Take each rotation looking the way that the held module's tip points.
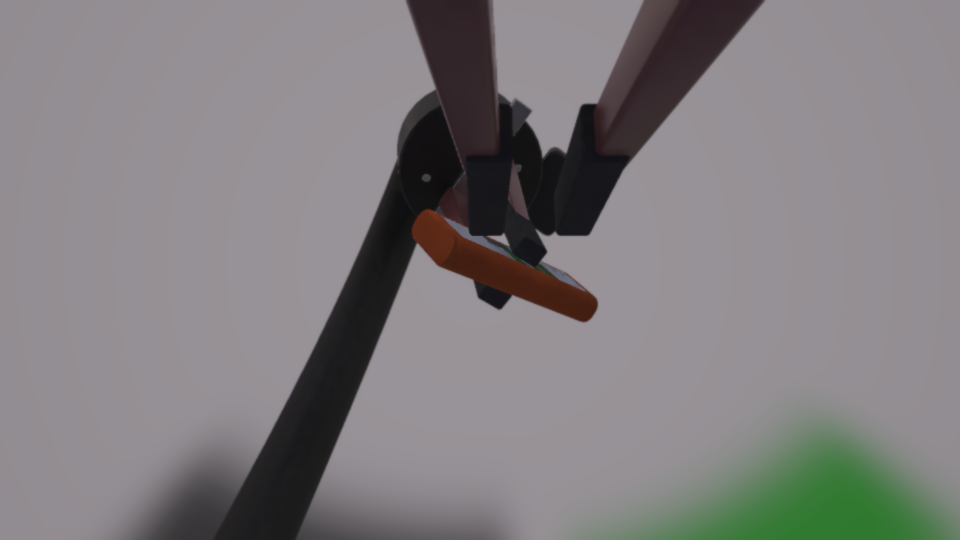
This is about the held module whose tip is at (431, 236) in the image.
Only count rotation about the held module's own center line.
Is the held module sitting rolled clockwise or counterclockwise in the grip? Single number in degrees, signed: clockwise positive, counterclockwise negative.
8

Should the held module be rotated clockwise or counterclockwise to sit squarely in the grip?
counterclockwise
